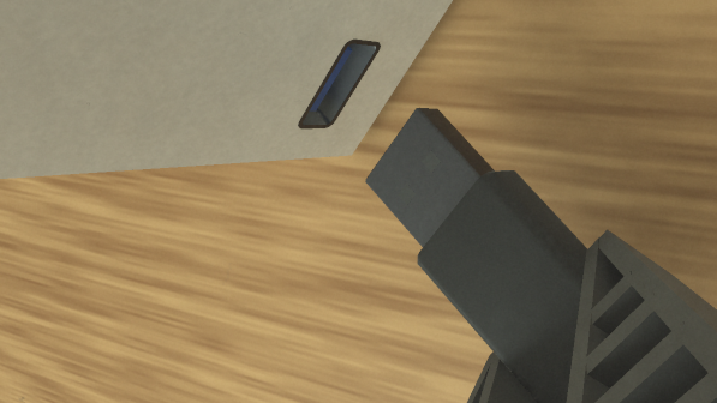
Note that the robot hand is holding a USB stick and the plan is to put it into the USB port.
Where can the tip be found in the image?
(400, 144)
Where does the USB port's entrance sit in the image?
(338, 85)
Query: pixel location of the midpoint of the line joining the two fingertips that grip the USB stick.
(578, 317)
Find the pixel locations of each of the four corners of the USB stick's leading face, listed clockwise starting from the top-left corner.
(416, 106), (437, 107), (385, 179), (363, 180)
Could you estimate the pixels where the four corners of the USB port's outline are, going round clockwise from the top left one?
(349, 43), (377, 46), (329, 124), (300, 124)
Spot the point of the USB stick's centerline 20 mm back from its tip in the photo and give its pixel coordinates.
(506, 263)
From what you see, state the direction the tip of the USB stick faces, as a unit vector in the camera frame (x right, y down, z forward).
[-0.65, -0.73, 0.19]
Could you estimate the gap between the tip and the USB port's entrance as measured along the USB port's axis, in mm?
10.9
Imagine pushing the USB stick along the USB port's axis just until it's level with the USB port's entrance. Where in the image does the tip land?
(345, 83)
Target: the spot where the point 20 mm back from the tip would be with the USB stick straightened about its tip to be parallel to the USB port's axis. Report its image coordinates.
(506, 263)
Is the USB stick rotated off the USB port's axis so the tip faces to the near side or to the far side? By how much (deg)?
0.0°
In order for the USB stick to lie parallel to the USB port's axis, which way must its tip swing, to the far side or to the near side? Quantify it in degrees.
0.0°
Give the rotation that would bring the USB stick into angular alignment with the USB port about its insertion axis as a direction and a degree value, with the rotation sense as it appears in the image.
anticlockwise 2.2 deg
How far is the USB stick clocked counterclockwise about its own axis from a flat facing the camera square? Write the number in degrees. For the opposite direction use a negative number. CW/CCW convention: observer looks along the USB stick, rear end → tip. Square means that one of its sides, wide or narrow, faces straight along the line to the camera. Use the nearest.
26.6
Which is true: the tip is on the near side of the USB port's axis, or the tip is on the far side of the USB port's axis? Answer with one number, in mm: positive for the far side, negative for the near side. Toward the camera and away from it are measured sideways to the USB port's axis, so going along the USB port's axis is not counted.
0.6
